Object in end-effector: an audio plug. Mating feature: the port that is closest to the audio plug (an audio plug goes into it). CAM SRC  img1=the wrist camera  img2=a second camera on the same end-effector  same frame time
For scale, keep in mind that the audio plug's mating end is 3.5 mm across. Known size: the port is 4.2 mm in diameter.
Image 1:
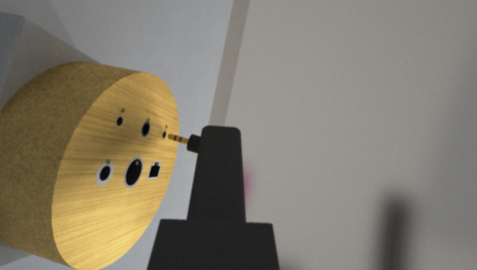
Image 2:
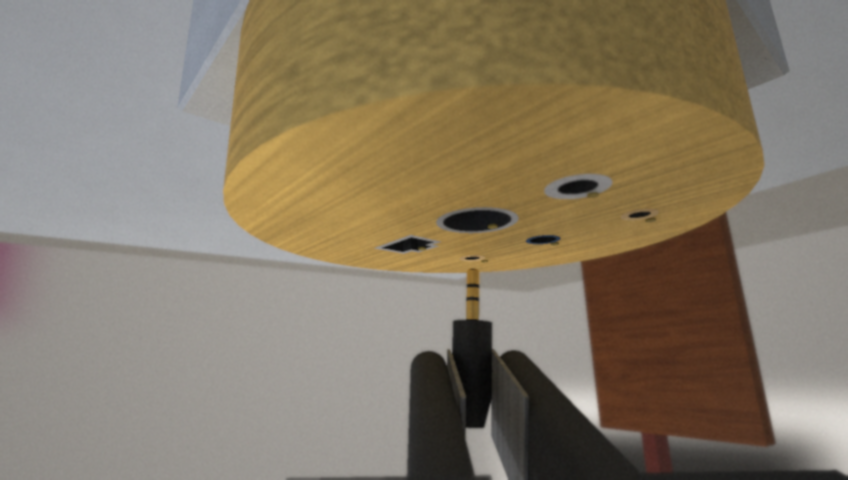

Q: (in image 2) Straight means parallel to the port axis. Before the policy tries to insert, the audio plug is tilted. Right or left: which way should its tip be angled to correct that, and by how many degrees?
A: Left, 4 degrees
